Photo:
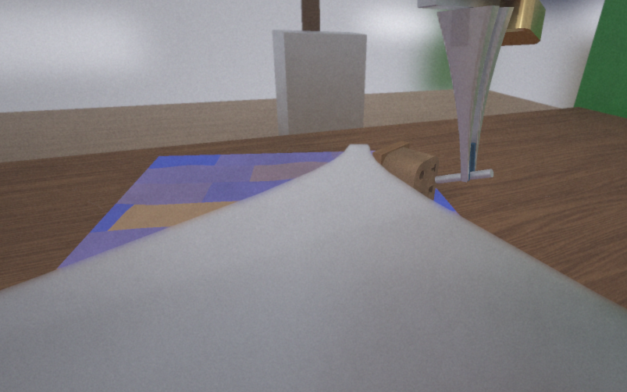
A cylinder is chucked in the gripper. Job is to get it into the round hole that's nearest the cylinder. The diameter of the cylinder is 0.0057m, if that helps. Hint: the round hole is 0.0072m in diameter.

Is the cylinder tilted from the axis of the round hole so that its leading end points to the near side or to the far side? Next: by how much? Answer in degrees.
12° to the far side
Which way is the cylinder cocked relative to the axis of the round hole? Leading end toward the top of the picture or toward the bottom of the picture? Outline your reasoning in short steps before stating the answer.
Leading end at (436, 179)
30 mm back along its center line: (473, 175)
If it were straight, that would be at (474, 191)
The difference has a component of 15.4 px toward the top of the picture
At about 1.42 px/mm, that's 15.4 / 1.42 = 10.8 mm
Its back end leans asin(10.8 / 30) = 21° that way, so its leading end points toward the bottom of the picture
Answer: Down
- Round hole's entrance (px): (422, 175)
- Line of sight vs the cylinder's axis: 59°
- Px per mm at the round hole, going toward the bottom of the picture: 1.3
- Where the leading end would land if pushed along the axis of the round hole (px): (423, 175)
